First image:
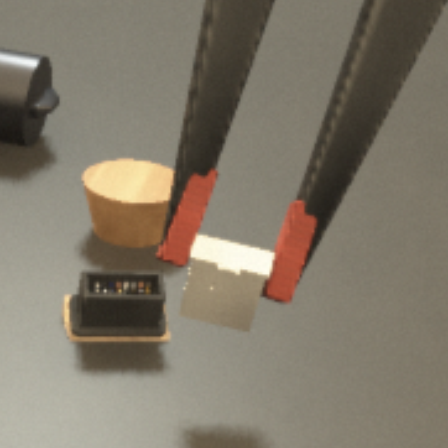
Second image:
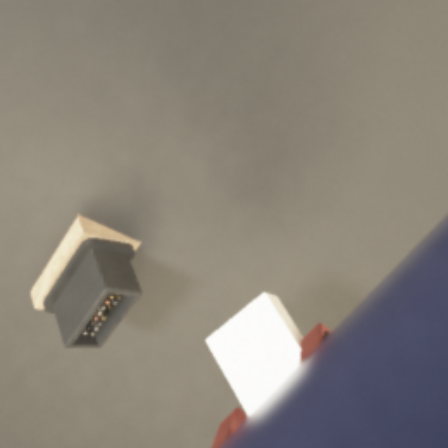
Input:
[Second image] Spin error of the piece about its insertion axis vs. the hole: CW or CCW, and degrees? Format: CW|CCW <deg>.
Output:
CW 16
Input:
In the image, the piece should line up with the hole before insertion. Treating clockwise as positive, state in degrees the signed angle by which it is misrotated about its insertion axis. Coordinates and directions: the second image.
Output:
+16°
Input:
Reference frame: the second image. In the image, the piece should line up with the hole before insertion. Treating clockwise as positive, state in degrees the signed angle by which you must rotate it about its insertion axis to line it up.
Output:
-16°
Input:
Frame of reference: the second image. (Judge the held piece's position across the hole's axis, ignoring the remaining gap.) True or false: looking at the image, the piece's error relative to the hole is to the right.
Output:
True
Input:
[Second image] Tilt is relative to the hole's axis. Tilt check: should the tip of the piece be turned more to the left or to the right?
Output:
right
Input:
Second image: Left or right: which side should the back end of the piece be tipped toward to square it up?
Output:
Left
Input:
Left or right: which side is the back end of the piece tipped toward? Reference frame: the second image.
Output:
Right
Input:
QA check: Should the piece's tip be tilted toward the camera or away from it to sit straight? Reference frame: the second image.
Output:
The tip should be tilted 7° away from the camera.
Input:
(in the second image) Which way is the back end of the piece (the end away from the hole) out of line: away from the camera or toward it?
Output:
Away from the camera
